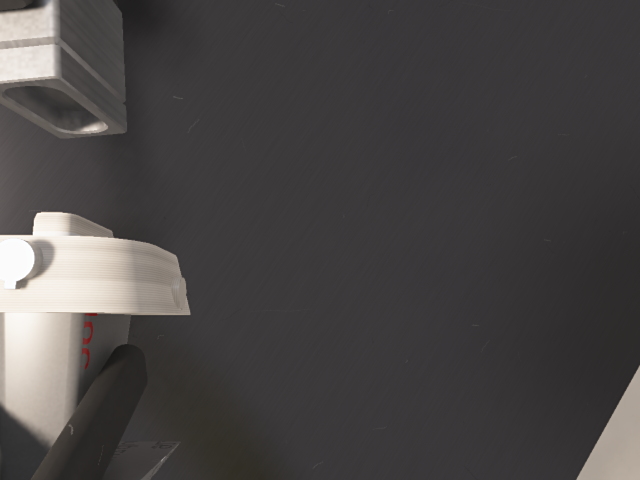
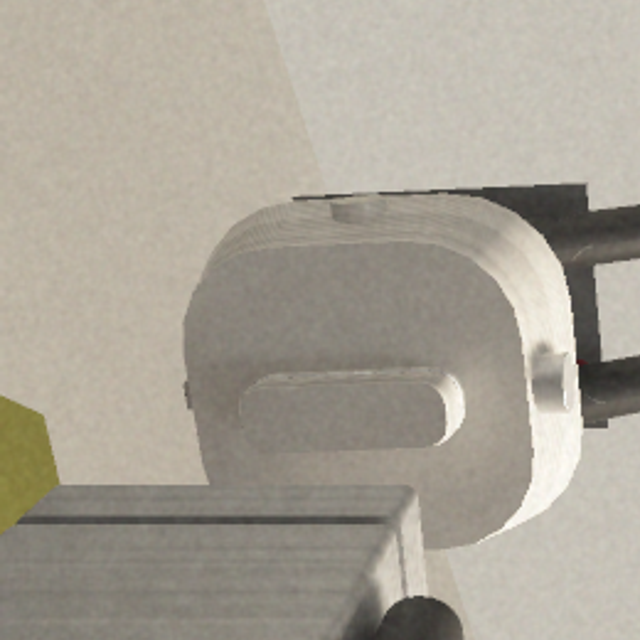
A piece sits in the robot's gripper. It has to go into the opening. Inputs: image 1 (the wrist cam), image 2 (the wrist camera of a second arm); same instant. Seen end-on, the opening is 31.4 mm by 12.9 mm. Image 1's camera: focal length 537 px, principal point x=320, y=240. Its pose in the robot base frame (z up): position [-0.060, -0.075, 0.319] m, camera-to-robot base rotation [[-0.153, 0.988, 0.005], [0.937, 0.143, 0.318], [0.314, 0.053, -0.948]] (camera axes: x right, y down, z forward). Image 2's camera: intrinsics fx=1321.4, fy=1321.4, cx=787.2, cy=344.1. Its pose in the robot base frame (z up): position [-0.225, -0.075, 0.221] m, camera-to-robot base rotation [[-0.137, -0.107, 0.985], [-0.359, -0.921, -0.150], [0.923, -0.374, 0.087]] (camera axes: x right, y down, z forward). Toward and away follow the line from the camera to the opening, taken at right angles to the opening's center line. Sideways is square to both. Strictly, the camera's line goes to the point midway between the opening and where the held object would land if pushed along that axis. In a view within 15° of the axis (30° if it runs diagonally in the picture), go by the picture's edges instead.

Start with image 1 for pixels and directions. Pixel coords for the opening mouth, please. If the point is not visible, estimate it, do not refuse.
x=59, y=112
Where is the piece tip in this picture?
x=77, y=223
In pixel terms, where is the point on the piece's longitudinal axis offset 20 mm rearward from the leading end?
x=71, y=308
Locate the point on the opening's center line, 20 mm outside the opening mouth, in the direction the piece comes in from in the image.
x=62, y=191
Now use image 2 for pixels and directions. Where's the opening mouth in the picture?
x=246, y=565
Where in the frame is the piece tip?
x=343, y=418
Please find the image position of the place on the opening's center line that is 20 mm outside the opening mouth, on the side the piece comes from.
x=306, y=483
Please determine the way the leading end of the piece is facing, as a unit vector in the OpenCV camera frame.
[-0.01, 0.26, -0.96]
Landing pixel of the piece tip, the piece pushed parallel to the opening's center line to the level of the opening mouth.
x=264, y=525
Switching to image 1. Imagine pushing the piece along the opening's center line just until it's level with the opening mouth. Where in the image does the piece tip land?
x=74, y=107
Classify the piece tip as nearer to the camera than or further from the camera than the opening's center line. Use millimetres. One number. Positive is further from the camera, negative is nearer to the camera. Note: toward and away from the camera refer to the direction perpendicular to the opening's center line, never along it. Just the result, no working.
-4
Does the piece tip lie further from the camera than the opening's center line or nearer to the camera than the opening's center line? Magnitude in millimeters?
4 mm nearer
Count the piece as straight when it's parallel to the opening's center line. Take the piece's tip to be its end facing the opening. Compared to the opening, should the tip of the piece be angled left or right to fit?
Left.
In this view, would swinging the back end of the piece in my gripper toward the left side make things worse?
Yes
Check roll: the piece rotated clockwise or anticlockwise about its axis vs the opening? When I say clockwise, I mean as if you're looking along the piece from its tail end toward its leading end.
Clockwise
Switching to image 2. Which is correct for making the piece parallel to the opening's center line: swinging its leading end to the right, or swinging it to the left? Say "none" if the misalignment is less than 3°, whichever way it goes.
Right
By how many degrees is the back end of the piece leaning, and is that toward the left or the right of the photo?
5°, toward the right.
